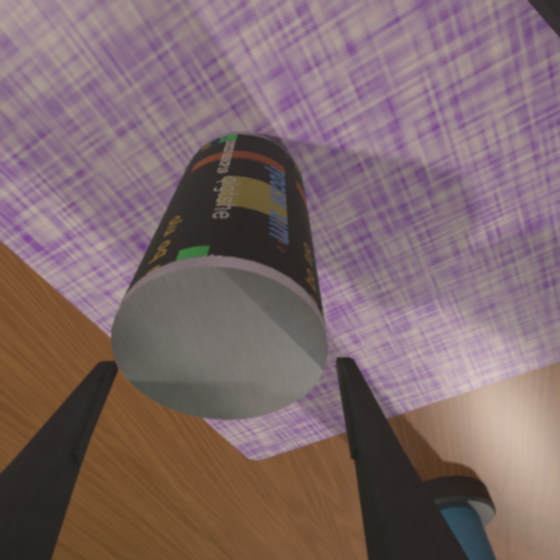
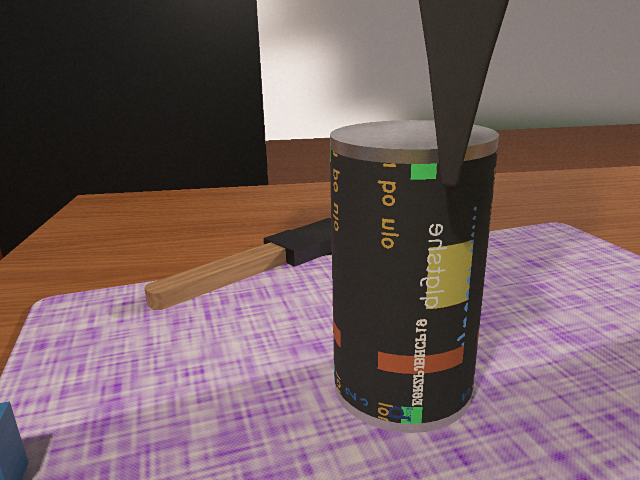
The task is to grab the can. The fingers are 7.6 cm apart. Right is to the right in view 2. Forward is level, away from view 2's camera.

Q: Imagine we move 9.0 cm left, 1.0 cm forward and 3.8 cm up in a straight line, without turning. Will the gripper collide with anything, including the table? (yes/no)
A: no
